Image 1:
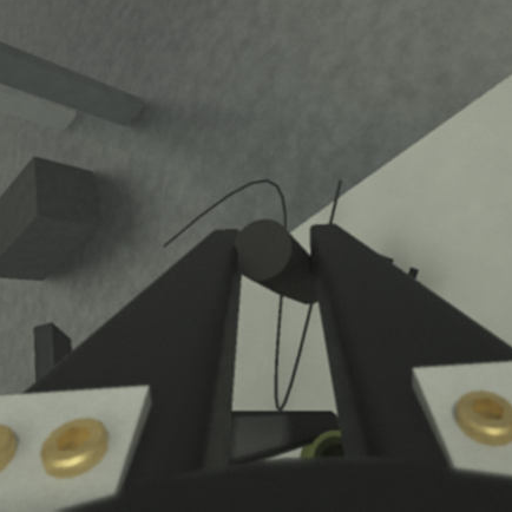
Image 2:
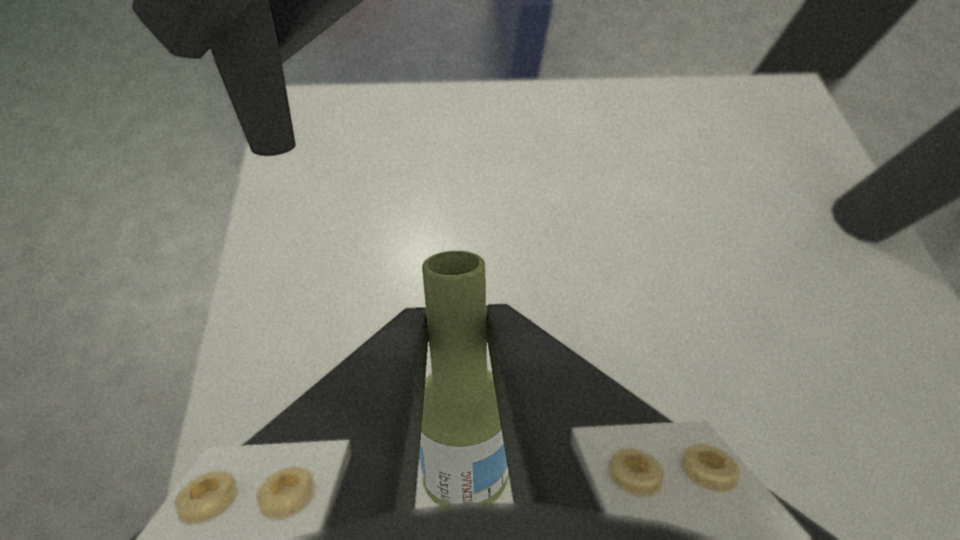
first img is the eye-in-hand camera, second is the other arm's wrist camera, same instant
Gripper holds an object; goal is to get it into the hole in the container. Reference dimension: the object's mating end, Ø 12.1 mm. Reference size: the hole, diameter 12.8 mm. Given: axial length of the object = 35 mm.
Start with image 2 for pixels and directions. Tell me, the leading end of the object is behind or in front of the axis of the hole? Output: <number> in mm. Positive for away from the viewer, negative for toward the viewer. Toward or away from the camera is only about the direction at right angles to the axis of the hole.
15.0
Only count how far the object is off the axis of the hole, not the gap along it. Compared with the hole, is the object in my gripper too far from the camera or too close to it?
It's too far from the camera.
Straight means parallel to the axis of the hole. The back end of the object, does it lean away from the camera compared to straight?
No
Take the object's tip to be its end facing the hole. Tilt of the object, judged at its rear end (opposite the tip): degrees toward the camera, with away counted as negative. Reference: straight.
14°
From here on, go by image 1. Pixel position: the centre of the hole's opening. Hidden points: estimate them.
(336, 462)
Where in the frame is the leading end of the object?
(309, 286)
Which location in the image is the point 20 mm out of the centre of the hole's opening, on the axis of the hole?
(334, 459)
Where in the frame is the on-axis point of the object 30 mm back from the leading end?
(269, 255)
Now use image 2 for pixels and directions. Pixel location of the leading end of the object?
(273, 146)
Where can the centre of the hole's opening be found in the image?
(453, 262)
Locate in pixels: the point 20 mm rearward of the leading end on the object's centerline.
(246, 50)
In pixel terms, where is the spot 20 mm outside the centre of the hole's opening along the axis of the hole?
(449, 182)
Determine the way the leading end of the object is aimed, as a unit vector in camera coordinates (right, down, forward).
[-0.03, 0.76, 0.65]
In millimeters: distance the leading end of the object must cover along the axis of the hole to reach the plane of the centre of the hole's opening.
28.2 mm
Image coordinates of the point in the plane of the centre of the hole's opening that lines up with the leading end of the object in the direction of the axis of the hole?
(300, 258)
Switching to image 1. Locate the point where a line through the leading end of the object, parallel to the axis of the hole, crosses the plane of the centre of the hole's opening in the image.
(315, 316)
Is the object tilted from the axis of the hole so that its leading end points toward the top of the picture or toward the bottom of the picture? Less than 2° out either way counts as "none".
up
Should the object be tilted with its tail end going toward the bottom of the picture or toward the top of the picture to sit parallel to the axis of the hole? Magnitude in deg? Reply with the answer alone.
up, 7°
